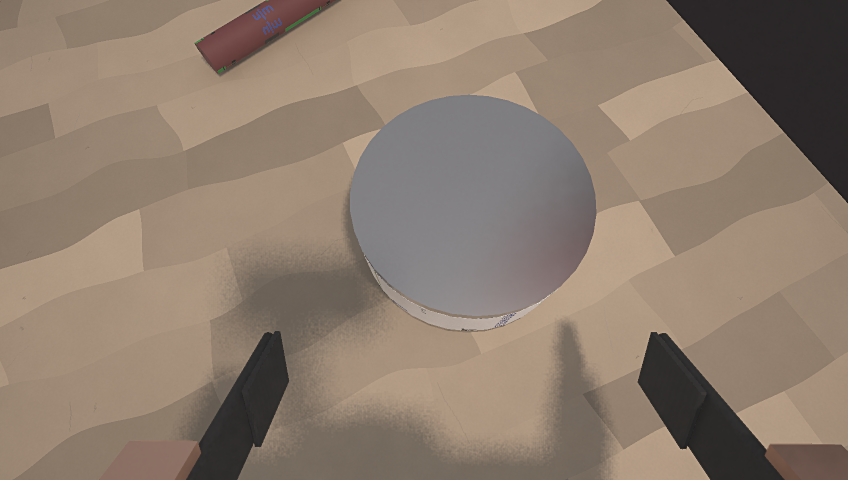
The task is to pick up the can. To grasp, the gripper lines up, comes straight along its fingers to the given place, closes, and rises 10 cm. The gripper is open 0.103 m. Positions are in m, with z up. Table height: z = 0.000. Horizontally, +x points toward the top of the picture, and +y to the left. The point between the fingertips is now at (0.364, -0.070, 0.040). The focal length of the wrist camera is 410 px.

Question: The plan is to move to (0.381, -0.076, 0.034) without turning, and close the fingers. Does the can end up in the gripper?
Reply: No.

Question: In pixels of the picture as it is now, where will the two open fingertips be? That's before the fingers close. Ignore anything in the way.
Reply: (316, 301) and (643, 301)

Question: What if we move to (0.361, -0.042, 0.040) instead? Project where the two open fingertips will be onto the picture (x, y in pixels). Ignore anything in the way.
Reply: (189, 366) and (548, 367)

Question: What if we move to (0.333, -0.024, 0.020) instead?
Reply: (145, 465) and (480, 467)
